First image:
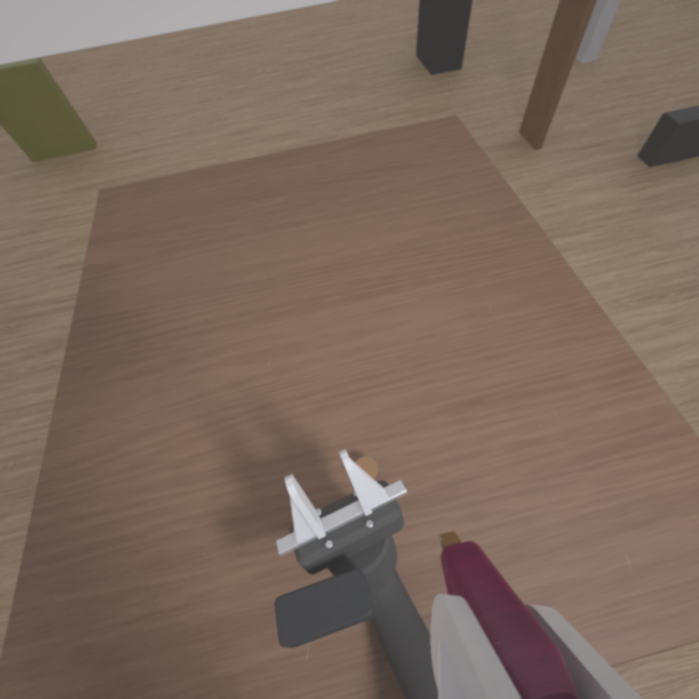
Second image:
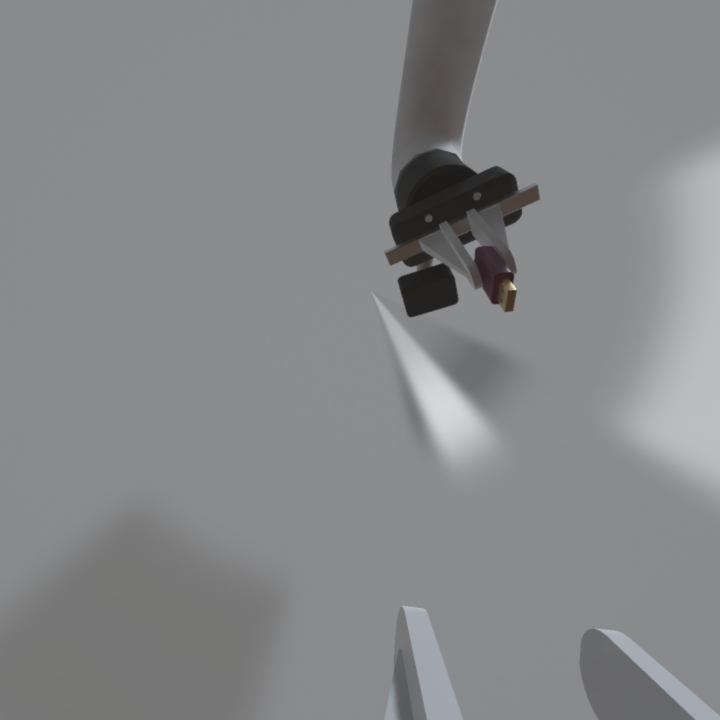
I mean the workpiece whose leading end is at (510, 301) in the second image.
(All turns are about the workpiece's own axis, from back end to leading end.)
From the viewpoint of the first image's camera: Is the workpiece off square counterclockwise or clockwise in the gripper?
counterclockwise
